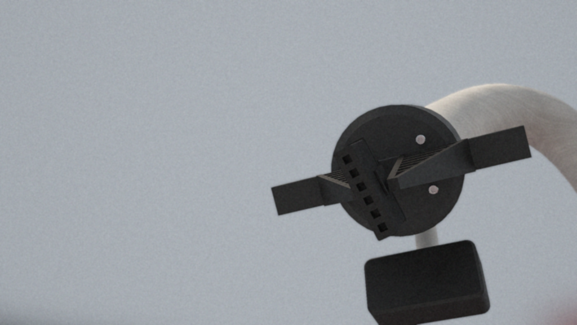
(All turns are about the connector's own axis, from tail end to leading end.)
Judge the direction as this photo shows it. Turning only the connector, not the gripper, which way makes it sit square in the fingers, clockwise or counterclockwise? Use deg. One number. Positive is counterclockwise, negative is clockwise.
-13
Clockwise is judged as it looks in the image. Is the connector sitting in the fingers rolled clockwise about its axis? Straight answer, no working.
no
